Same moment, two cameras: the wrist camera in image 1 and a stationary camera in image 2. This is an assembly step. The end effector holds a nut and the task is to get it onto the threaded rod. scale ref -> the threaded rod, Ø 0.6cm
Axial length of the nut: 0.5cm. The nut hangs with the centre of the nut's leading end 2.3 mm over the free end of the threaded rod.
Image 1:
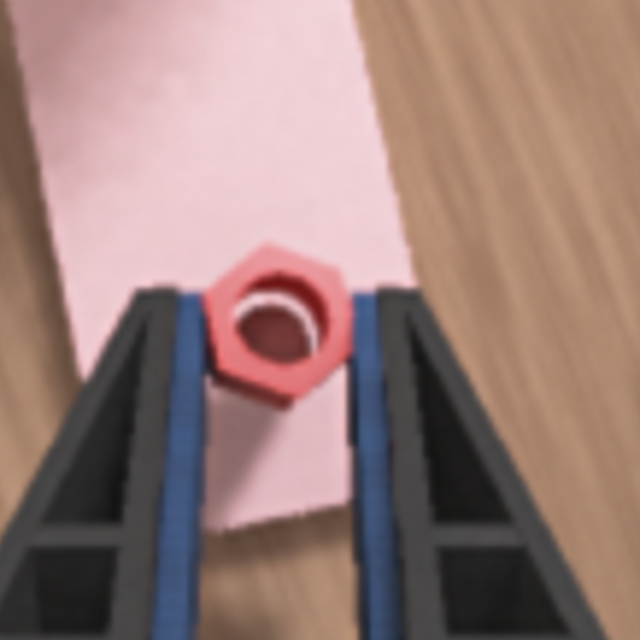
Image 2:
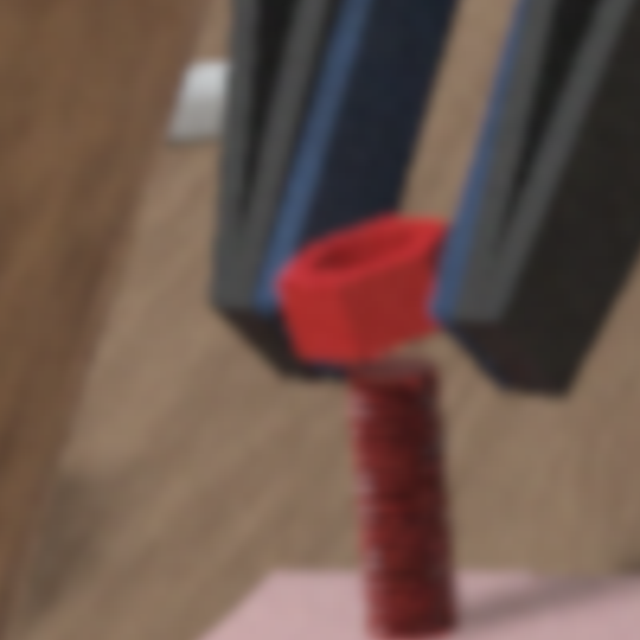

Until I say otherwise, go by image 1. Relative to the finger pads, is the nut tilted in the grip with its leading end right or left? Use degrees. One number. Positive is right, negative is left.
-9
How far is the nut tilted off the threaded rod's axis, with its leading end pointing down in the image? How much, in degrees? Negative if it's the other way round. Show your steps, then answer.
Leading end at [270, 338]
10 mm back along its center line: [294, 297]
If it were straight, that would be at [269, 320]
The difference has a component of 23.7 px up in the image
At about 15.25 px/mm, that's 23.7 / 15.25 = 1.6 mm
Its tail end leans asin(1.6 / 10) = 9° that way, so its leading end points down in the image
Answer: 9
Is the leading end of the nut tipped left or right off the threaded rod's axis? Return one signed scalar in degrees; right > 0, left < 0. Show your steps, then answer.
Leading end at [270, 338]
10 mm back along its center line: [294, 297]
If it were straight, that would be at [269, 320]
The difference has a component of 25.1 px right
At about 15.39 px/mm, that's 25.1 / 15.39 = 1.6 mm
Its tail end leans asin(1.6 / 10) = 9° that way, so its leading end points left
Answer: -9
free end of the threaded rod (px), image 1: [270, 342]
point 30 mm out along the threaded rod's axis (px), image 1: [268, 281]
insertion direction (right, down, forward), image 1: [0.00, 0.07, 1.00]
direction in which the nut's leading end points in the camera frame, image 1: [-0.16, 0.22, 0.96]
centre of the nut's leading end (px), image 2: [388, 329]
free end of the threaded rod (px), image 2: [391, 366]
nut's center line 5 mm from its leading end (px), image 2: [363, 252]
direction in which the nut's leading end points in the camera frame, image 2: [0.29, 0.92, 0.27]
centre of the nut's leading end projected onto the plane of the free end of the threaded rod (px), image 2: [391, 366]
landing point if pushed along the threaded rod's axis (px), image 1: [270, 341]
